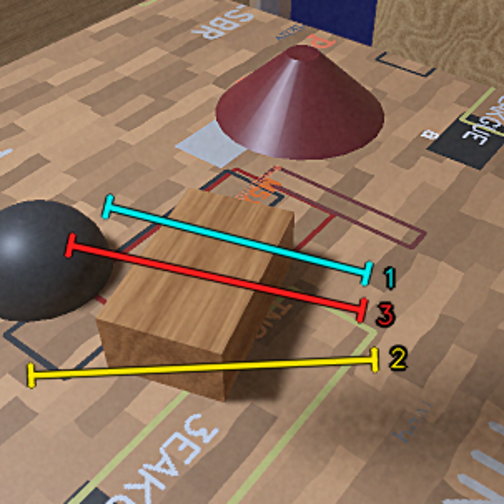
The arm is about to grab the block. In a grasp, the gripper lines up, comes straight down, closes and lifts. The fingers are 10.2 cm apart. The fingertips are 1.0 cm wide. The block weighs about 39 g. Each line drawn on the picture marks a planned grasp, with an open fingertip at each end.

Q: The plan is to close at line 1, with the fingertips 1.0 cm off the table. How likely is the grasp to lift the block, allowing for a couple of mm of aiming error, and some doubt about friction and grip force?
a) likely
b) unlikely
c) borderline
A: a
